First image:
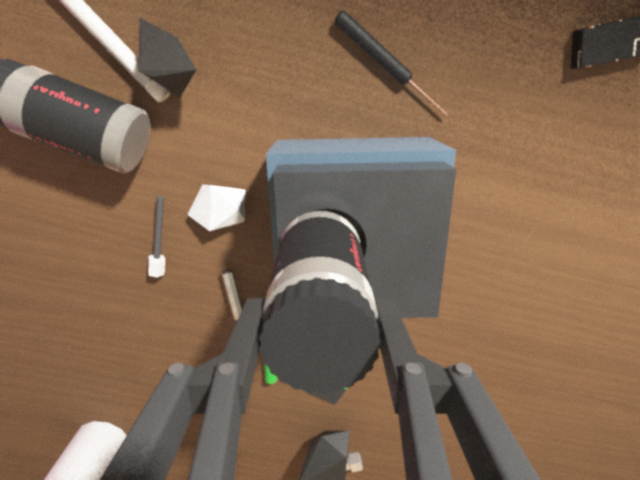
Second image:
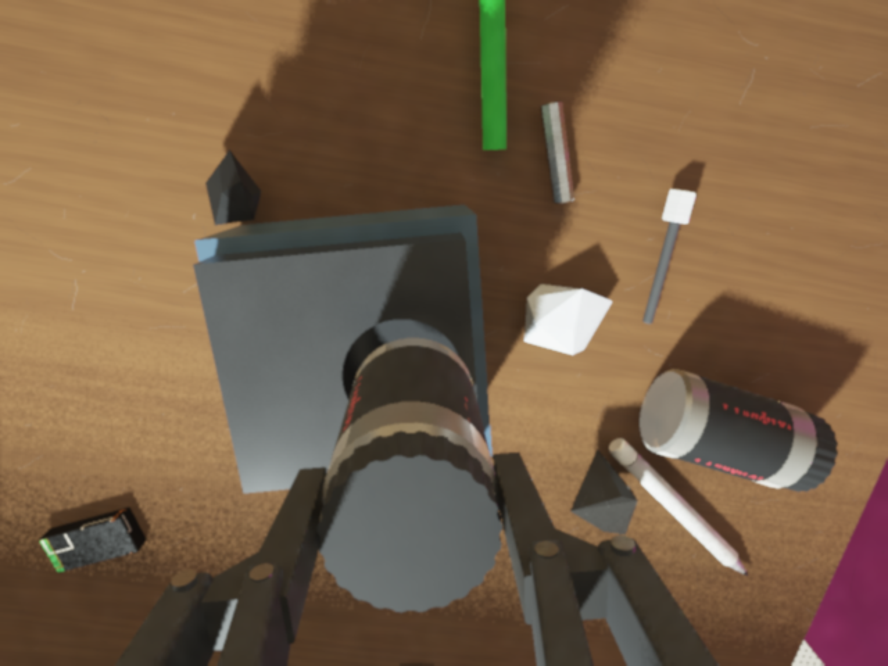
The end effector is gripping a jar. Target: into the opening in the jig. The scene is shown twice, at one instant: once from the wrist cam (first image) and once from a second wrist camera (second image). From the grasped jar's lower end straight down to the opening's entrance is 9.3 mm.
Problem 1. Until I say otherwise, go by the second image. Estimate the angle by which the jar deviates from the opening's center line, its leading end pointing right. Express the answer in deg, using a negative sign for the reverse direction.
0
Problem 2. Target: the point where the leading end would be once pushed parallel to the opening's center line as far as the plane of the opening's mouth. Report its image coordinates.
(413, 384)
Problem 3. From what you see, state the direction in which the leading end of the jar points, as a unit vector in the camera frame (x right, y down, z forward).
[-0.04, -0.30, 0.95]
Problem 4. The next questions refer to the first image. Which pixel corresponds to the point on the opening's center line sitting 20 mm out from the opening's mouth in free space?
(327, 261)
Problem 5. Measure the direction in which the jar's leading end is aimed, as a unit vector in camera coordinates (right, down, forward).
[0.00, -0.39, 0.92]
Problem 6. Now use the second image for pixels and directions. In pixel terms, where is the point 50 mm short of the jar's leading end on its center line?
(412, 459)
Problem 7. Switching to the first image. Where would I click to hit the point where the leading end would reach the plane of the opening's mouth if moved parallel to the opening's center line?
(319, 241)
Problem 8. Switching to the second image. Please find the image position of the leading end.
(413, 393)
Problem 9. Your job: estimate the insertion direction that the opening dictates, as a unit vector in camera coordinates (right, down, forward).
[-0.04, -0.30, 0.95]
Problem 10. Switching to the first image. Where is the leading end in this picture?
(319, 248)
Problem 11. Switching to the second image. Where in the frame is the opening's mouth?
(402, 377)
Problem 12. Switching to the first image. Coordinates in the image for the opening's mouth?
(326, 246)
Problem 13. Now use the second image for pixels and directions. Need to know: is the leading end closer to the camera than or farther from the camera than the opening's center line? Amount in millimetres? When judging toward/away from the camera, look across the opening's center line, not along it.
farther, 2.7 mm
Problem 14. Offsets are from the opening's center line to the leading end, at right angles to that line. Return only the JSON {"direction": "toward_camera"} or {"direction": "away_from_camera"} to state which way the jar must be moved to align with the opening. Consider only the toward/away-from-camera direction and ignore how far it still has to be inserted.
{"direction": "toward_camera"}
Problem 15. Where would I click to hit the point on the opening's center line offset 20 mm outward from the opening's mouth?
(401, 397)
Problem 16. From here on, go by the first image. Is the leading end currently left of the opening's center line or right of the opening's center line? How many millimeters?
left, 4.1 mm
